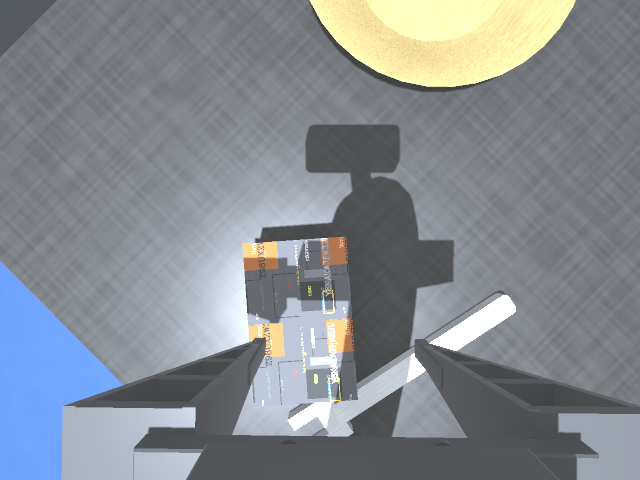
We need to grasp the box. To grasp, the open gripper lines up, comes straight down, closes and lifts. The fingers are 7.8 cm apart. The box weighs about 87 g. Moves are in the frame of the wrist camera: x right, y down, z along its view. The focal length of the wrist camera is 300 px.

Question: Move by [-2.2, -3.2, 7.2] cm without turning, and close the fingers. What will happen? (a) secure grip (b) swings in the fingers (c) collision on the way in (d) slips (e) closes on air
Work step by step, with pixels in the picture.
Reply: Open fingertips: [254, 271] and [356, 272]
Their height above the table: 1.1 cm
Way in: clear.
The fingers overlap it by 3.9 cm from their tips.
Width at the pads: 6.6 cm
Once gripped, the pads press on it head-on.
Weight: about 87 g
Center of mass: [302, 312], 2.8 cm horizontally from the middle of where it's gripped
The pads can hold that.
Answer: a

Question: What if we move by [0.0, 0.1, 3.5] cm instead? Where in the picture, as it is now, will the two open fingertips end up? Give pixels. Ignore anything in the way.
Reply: [275, 328] and [397, 329]

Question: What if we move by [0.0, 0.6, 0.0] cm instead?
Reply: [265, 357] and [414, 359]
